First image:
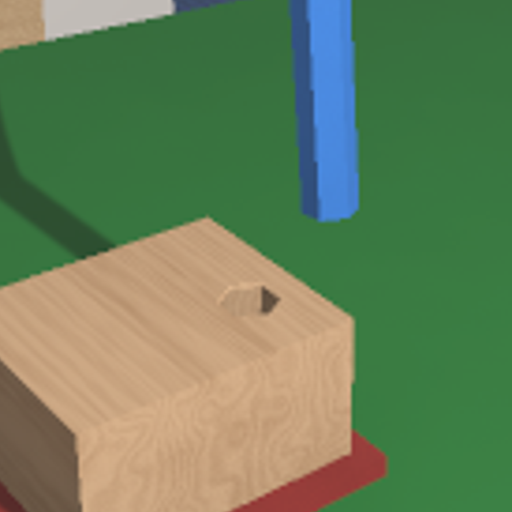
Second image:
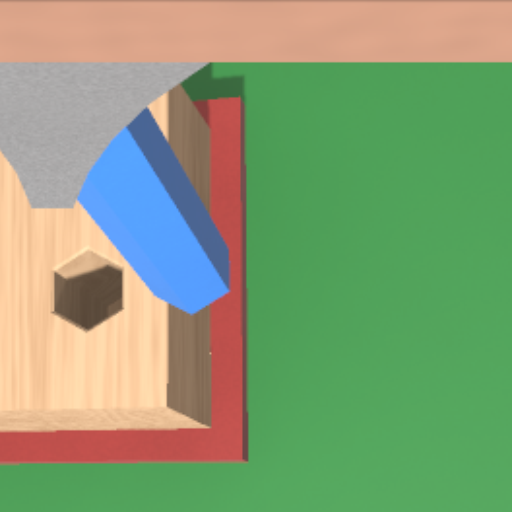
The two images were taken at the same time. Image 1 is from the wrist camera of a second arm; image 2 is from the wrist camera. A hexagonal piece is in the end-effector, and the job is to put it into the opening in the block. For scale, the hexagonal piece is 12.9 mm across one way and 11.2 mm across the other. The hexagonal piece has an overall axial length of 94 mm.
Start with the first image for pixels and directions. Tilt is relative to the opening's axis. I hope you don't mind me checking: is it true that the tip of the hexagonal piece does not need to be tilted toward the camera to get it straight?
Yes
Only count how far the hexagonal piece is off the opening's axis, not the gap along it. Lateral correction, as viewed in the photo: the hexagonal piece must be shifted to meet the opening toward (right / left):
Left
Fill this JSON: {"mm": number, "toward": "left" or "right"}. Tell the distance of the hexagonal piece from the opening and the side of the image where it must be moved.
{"mm": 17.8, "toward": "left"}
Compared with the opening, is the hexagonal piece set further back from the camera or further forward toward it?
Further back
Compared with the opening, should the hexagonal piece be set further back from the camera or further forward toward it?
Further forward
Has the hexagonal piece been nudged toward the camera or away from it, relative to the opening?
Away from it
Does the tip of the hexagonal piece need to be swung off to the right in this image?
No.
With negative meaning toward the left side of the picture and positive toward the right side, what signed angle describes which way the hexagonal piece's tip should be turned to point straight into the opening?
-3°
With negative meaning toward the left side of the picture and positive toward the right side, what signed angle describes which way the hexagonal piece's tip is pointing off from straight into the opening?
+3°
